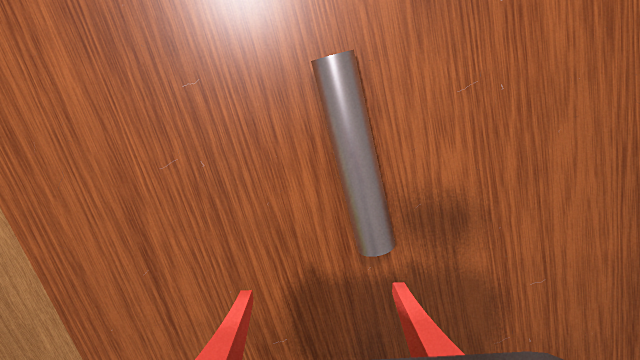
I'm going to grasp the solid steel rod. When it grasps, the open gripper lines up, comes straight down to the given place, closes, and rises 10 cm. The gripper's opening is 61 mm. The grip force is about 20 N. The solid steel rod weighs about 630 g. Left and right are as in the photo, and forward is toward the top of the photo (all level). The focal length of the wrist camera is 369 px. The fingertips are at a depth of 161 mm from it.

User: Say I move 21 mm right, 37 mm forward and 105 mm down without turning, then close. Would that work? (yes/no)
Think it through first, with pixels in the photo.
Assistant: Open fingertips: (304, 157) and (393, 153)
Their height above the table: 10 mm
Way in: clear.
The fingers overlap it by 18 mm from their tips.
Width at the pads: 28 mm
Once gripped, the pads press on it about 10° from head-on.
Weight: about 630 g
Center of mass: (356, 158), 2 mm horizontally from the middle of where it's gripped
The pads can hold that.
Answer: yes

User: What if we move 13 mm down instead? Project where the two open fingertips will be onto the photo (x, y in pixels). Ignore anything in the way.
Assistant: (257, 278) and (386, 272)

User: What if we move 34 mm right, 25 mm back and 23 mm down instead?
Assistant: (329, 310) and (446, 304)

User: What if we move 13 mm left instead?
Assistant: (223, 295) and (363, 287)

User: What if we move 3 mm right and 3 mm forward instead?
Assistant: (260, 287) and (400, 280)
